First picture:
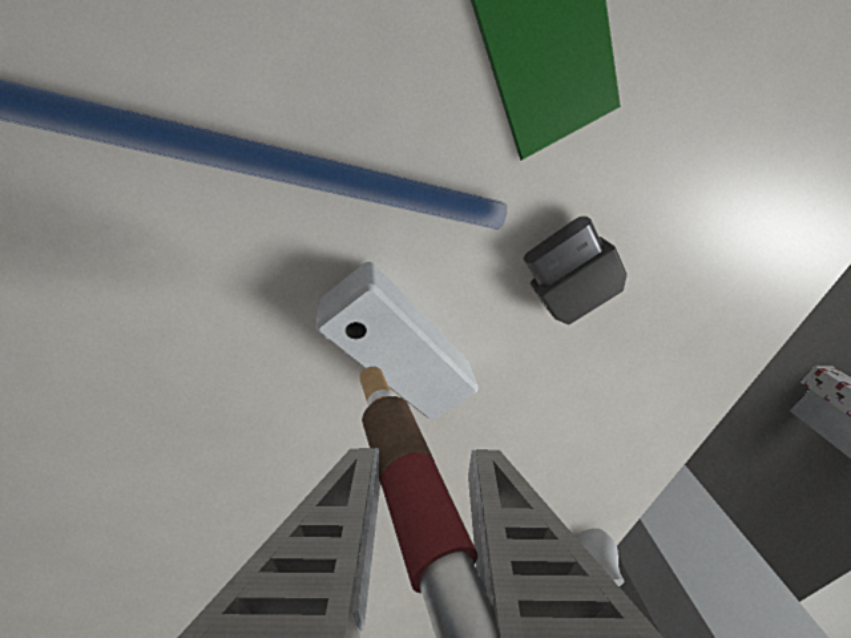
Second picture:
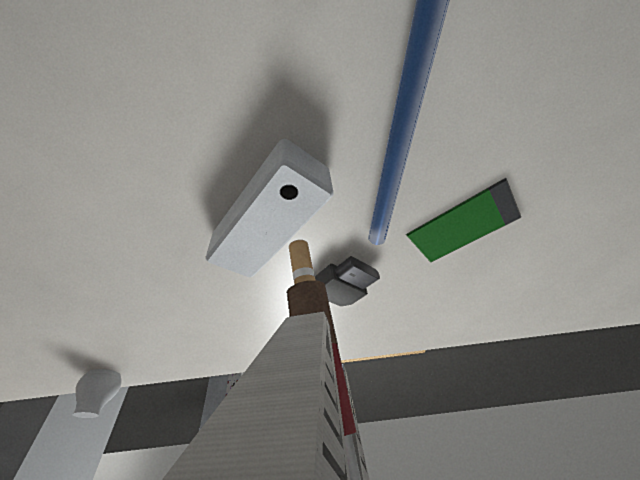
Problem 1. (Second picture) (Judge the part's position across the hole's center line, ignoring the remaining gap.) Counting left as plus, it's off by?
-3 mm
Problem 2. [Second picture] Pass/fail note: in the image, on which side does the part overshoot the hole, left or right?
Right
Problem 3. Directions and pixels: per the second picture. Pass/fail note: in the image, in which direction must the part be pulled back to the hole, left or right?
Left
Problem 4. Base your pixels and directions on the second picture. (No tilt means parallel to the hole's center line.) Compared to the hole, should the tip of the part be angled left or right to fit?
Right.
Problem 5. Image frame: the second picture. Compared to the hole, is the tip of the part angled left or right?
Left.
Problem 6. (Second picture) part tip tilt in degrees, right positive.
-7
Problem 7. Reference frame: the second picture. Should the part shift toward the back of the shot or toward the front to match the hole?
Toward the front
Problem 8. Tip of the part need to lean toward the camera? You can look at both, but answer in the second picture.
No
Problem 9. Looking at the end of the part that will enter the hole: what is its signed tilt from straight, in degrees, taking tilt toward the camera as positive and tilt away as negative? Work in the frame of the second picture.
10°
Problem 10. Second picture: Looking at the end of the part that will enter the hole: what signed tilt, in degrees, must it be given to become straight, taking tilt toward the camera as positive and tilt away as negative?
-10°
